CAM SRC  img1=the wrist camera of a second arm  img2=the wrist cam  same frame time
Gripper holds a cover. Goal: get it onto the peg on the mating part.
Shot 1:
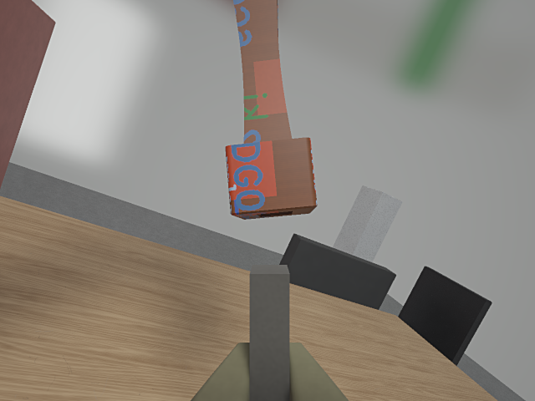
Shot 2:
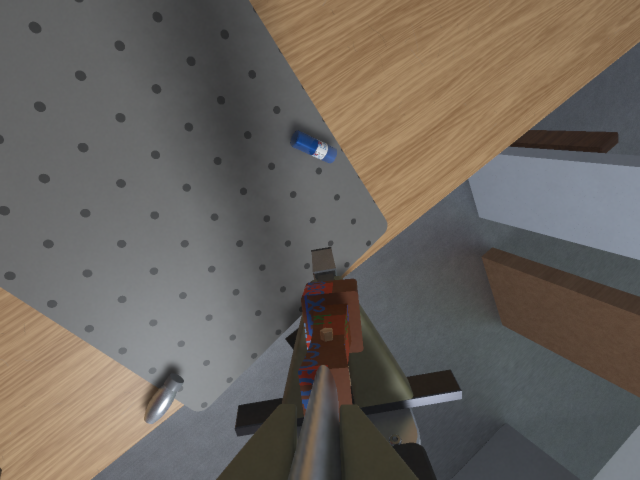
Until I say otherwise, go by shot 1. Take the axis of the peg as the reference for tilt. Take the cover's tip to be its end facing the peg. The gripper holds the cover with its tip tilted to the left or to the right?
The tip is tilted to the right.
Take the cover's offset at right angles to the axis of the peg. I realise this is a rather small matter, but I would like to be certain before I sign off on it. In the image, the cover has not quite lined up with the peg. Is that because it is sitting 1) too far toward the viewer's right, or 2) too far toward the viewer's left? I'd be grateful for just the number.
1
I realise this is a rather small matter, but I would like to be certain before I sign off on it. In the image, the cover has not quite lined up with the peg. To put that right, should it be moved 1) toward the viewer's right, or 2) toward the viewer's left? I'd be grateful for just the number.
2
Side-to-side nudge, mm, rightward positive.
-1 mm
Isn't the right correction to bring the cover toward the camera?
Yes
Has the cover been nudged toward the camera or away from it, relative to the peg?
Away from it
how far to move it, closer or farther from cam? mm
closer, 9 mm
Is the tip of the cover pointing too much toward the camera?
Yes
